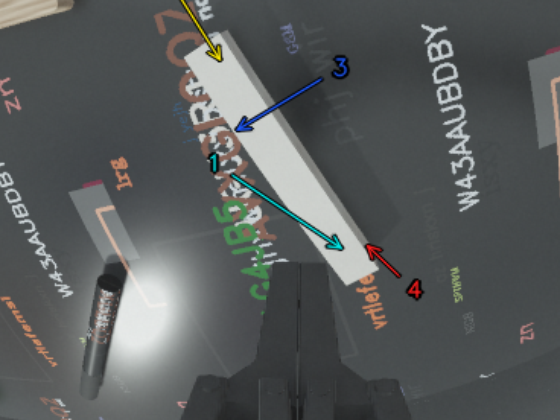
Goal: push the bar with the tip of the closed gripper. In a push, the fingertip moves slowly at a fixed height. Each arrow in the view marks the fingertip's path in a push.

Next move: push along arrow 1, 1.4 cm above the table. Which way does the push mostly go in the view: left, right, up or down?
right

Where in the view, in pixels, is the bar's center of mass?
(289, 167)

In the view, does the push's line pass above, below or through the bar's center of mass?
Below it

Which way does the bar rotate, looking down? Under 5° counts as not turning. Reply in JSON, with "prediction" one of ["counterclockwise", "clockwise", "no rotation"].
{"prediction": "counterclockwise"}
